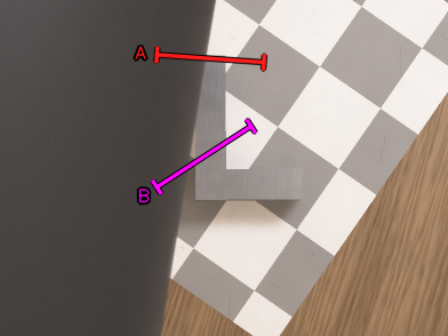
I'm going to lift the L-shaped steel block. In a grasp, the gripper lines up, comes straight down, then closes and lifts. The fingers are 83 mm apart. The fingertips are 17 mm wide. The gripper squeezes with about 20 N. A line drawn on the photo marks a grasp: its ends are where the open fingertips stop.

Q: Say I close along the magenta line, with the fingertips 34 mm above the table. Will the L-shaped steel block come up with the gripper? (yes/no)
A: no
